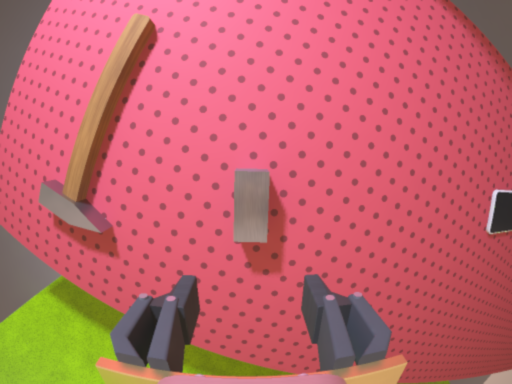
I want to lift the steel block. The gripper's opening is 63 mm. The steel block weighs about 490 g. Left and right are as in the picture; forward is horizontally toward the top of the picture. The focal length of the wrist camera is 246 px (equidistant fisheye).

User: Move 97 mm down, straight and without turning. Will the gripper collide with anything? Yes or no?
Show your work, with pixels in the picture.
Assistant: Path of the gripper's tip: [250, 294] to [250, 239]
Height above the table: 116 mm to 19 mm
Nothing is in the way.
Answer: No

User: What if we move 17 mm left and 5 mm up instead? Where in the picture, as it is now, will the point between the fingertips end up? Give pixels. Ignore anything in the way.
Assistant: [221, 298]
